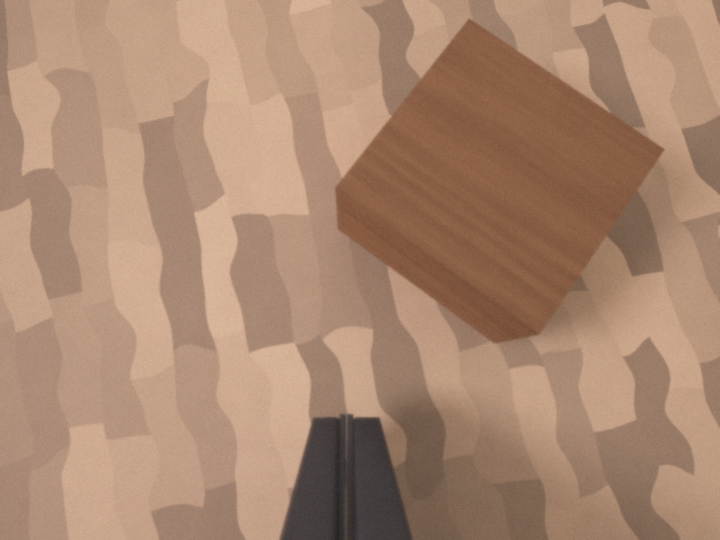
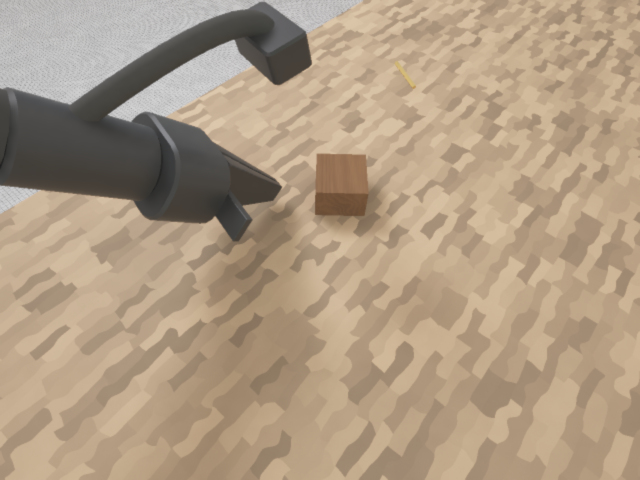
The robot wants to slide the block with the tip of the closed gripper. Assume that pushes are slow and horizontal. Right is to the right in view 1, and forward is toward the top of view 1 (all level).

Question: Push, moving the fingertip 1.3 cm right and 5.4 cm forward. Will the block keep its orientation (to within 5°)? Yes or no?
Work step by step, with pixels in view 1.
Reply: The push goes from [346, 438] to [404, 191].
In view 1, it goes mostly up.
The center of mass is at [482, 193].
The push's line passes left of the center of mass.
Pushing up, left of the center of mass, turns it clockwise.
Answer: No

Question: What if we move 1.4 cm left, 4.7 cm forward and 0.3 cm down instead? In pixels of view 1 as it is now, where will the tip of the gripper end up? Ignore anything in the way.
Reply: [284, 222]
